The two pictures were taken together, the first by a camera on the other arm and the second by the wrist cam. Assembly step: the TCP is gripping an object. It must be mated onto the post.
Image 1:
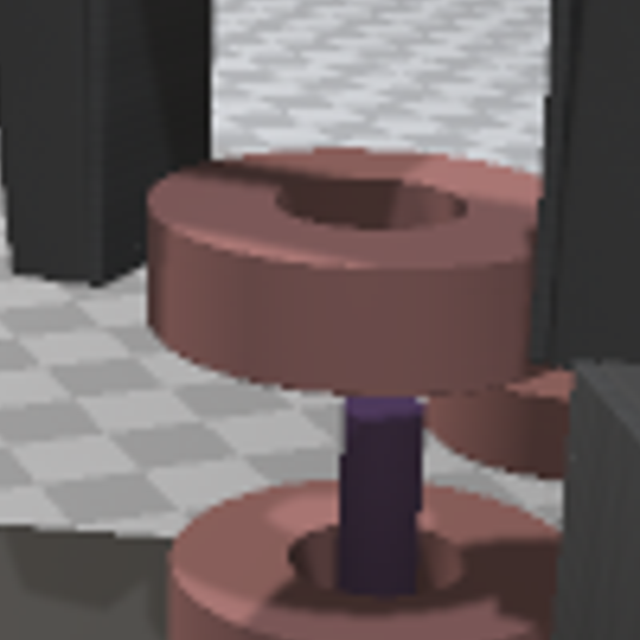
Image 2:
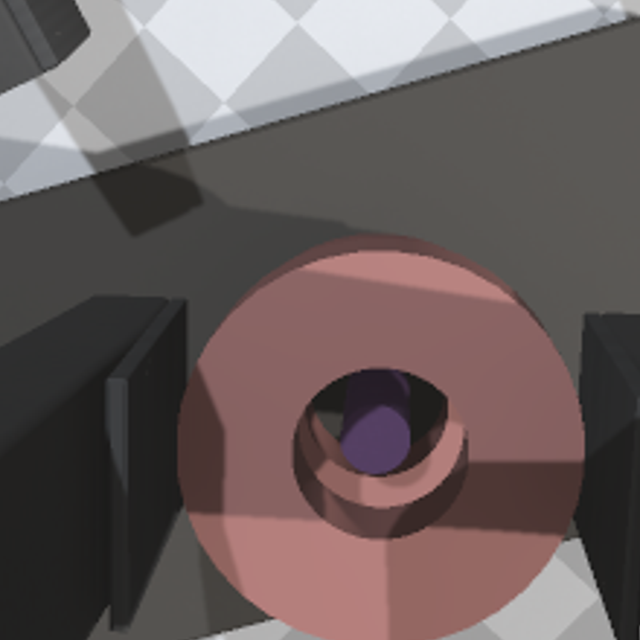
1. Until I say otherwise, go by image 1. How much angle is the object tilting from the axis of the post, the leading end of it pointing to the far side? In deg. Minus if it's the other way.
0

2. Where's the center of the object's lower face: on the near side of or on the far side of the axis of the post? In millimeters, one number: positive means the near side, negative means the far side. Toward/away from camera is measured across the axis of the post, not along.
3.3

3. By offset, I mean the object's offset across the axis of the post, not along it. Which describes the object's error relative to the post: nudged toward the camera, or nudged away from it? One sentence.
It's nudged toward the camera.
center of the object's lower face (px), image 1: (366, 322)
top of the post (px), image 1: (384, 406)
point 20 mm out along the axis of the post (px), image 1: (392, 209)
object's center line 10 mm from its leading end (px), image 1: (370, 220)
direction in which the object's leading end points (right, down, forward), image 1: [-0.01, 0.92, 0.38]
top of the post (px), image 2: (375, 439)
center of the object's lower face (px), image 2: (381, 427)
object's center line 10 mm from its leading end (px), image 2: (380, 450)
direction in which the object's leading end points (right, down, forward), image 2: [0.01, -0.22, 0.98]
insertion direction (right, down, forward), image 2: [0.01, -0.22, 0.98]
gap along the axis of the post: 9.7 mm
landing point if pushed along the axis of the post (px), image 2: (382, 407)
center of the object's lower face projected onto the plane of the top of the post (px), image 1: (363, 417)
